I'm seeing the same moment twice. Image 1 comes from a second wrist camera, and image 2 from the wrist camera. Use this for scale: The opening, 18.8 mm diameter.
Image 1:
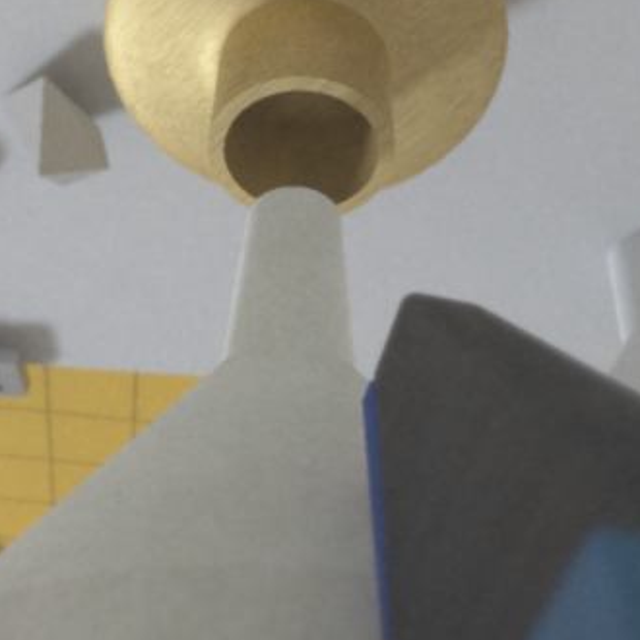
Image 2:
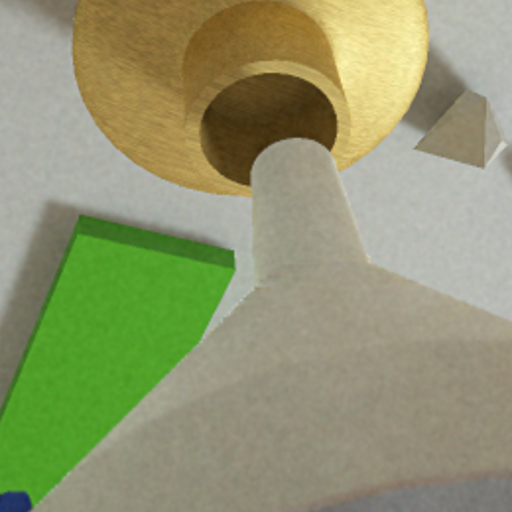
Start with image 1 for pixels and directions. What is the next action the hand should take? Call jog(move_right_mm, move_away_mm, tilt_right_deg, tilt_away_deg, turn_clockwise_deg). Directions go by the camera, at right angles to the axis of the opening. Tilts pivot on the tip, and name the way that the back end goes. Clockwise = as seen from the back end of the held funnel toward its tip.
jog(0.5, -2.2, 0, 0, 0)
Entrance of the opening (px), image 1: (301, 153)
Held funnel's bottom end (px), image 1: (294, 222)
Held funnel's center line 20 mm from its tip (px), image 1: (288, 356)
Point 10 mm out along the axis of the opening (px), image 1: (299, 209)
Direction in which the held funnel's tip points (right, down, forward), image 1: [0.03, -0.69, 0.72]
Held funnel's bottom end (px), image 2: (293, 173)
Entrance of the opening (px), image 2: (269, 132)
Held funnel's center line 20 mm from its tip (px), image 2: (313, 279)
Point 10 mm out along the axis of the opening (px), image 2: (276, 175)
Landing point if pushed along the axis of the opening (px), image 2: (285, 130)
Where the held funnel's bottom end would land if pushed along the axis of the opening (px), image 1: (296, 167)
